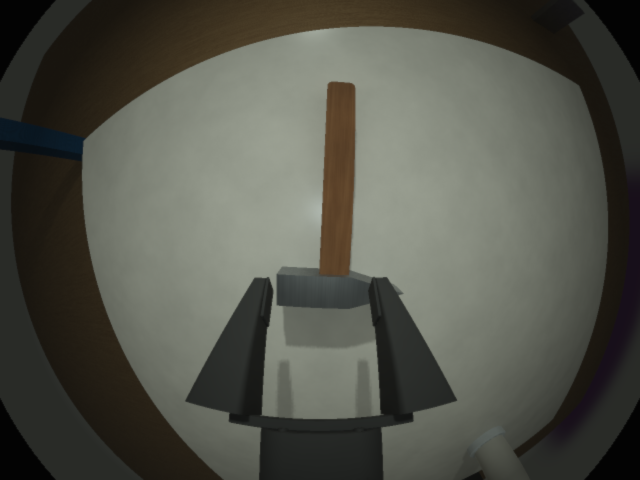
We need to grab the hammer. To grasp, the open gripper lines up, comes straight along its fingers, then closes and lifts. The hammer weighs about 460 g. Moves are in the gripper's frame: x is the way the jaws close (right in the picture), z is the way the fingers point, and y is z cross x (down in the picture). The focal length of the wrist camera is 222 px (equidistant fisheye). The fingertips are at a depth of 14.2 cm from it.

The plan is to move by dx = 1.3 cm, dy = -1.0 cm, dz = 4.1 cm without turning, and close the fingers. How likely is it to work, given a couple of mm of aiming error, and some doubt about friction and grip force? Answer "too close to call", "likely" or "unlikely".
too close to call

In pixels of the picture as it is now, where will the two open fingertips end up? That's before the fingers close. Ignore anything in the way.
(294, 230) and (381, 230)

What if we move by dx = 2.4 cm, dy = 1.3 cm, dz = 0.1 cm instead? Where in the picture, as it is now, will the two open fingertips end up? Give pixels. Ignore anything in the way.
(309, 293) and (398, 290)

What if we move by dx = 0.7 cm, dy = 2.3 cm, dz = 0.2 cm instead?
(287, 298) and (373, 297)
